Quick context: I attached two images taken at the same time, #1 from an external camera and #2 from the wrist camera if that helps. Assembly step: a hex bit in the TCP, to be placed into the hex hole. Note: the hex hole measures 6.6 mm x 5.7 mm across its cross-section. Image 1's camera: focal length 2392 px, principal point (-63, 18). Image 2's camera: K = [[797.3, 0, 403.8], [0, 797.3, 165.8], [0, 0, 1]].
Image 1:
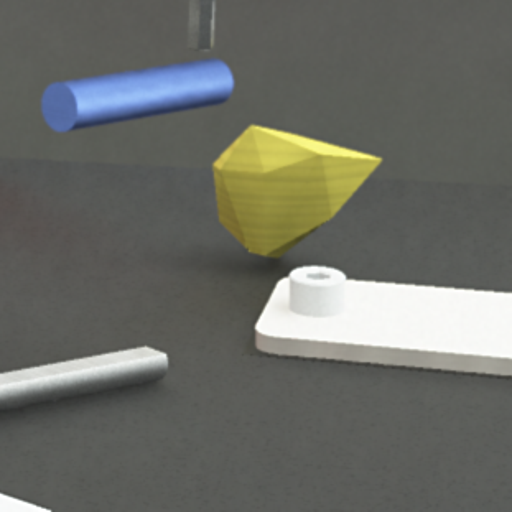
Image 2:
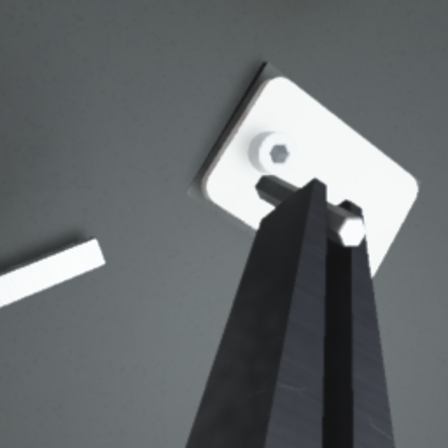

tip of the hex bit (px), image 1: (200, 47)
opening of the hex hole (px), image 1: (317, 275)
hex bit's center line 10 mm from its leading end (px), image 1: (202, 4)
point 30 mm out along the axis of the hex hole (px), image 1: (320, 149)
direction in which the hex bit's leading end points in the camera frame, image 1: [0.00, 0.94, 0.34]
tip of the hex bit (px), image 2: (266, 186)
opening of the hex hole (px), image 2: (279, 154)
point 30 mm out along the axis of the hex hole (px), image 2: (330, 160)
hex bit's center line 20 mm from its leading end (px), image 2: (308, 209)
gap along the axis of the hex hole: 57 mm
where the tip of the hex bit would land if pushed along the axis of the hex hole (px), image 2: (174, 168)
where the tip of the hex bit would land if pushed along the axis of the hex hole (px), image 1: (197, 293)

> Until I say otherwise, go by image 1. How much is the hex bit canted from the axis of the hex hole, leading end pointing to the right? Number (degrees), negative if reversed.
-2

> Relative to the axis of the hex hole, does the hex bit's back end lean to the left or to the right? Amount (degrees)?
2° right

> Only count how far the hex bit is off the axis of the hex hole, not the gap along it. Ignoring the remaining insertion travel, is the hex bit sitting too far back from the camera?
No.

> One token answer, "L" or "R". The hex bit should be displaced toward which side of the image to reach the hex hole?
R

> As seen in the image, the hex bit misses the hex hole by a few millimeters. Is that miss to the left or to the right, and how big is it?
To the left, 27 mm

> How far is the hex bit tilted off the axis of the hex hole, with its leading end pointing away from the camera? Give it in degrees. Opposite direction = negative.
7
